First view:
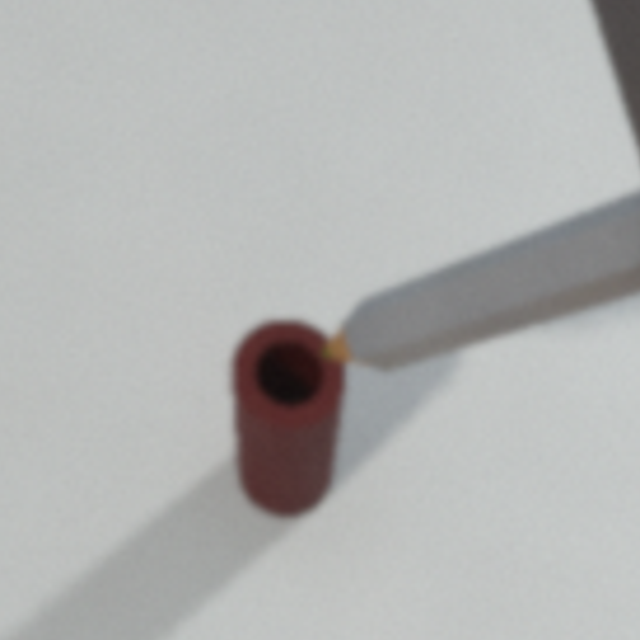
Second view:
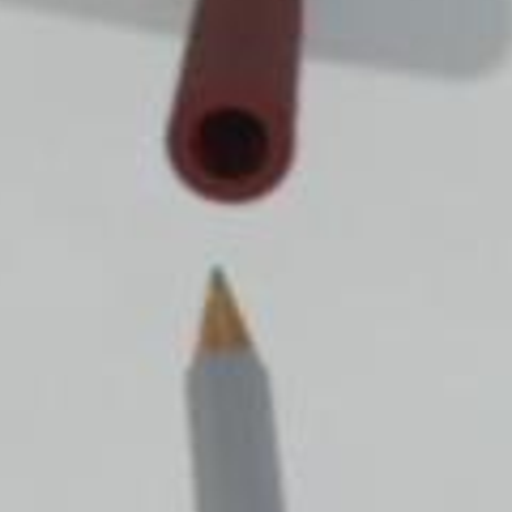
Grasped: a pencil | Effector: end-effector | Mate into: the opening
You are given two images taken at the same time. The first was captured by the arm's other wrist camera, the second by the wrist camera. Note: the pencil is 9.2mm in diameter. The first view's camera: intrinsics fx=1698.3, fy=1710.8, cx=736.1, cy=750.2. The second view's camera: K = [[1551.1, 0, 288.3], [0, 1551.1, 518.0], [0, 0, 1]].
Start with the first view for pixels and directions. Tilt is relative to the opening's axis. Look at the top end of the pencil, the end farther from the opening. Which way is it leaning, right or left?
Right
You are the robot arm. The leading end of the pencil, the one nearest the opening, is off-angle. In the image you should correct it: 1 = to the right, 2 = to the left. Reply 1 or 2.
1
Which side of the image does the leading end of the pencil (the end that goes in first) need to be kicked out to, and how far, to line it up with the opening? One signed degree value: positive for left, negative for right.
-23°
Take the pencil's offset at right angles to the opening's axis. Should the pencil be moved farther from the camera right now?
Yes
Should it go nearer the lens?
No
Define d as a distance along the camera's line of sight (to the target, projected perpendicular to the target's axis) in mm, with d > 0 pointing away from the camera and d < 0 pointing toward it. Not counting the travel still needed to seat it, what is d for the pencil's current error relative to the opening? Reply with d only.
-3.5
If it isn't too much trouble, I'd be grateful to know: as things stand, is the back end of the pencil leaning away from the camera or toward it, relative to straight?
Toward
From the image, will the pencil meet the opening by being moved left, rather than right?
Yes
